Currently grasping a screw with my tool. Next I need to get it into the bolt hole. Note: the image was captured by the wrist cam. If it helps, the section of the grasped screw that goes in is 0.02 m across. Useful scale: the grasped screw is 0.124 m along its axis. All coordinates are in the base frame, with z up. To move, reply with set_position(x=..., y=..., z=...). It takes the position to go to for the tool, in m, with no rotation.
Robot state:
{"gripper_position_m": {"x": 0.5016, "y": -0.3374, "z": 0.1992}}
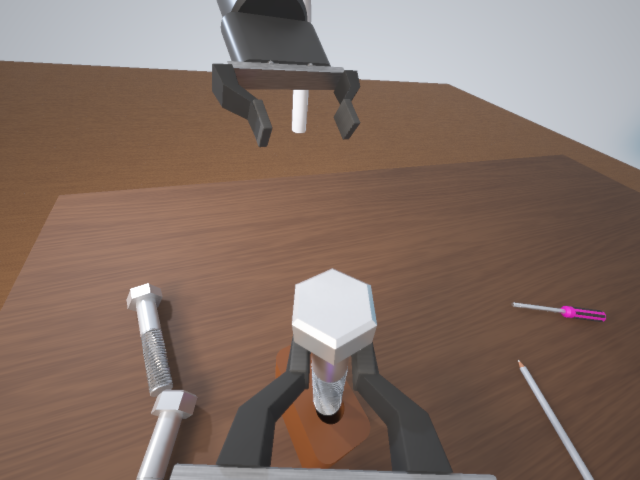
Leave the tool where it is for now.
set_position(x=0.5016, y=-0.3374, z=0.1992)
